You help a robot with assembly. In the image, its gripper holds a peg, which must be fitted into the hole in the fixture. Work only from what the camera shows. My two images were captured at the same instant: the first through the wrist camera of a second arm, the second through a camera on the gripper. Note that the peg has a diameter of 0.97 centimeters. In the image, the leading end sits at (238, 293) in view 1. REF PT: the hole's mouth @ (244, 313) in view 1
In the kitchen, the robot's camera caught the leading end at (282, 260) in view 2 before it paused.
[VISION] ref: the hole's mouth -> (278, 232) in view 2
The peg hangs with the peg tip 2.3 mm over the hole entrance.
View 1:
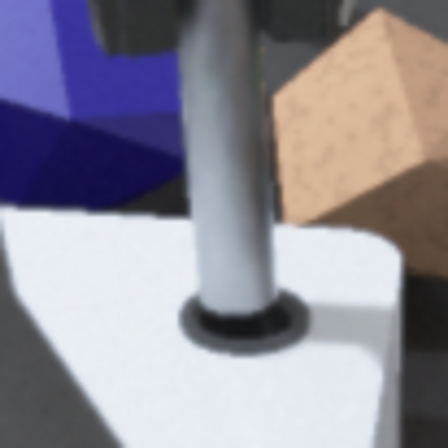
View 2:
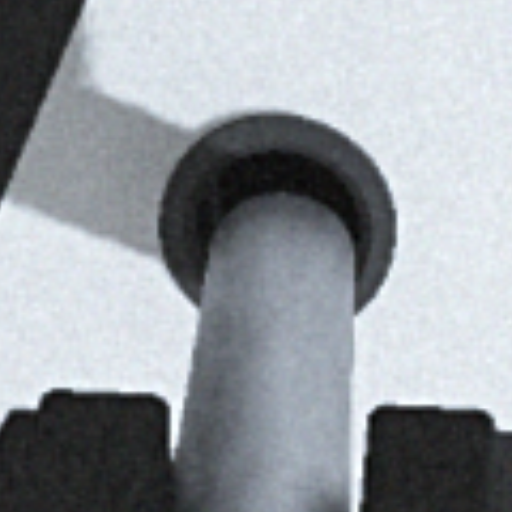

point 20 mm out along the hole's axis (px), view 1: (240, 167)
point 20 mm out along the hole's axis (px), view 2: (254, 346)
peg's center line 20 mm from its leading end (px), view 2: (270, 388)
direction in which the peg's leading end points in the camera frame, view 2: [-0.10, -0.42, 0.90]
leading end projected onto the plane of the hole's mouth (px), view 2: (284, 248)
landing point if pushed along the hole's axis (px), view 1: (238, 309)
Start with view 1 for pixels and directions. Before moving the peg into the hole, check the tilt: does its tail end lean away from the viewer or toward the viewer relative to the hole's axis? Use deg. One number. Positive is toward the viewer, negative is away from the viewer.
-1
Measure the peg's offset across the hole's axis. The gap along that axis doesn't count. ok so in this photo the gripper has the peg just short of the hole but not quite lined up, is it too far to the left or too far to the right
too far to the left
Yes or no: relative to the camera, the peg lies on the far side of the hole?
Yes
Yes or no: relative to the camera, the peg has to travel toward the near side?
Yes
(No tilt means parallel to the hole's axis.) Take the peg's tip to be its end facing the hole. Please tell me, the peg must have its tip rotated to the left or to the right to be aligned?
To the left.
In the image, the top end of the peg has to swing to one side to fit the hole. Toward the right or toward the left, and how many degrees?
Toward the right, 2°
